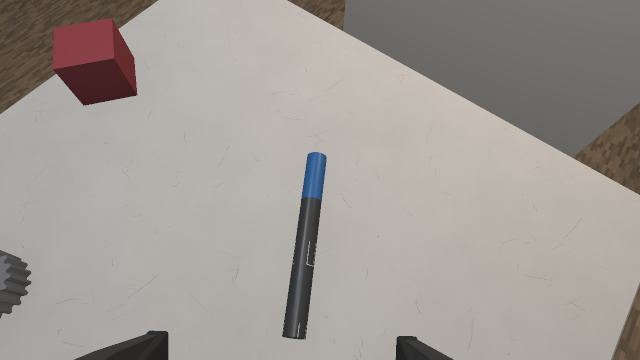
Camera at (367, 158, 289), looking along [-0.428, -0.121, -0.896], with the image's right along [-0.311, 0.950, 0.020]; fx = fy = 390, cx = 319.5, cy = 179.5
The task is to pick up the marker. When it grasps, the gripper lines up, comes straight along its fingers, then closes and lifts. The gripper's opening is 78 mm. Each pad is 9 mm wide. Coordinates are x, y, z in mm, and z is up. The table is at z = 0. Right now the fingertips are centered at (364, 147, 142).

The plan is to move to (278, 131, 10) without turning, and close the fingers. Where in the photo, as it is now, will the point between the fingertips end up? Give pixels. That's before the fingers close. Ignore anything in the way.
(314, 233)

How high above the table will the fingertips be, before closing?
10 mm

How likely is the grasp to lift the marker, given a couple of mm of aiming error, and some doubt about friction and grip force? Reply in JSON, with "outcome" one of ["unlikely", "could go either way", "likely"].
{"outcome": "likely"}

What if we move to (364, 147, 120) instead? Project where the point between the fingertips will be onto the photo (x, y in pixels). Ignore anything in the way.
(286, 352)

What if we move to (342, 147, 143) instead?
(303, 288)

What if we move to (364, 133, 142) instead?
(247, 336)

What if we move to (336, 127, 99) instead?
(270, 280)

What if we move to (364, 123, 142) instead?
(218, 326)
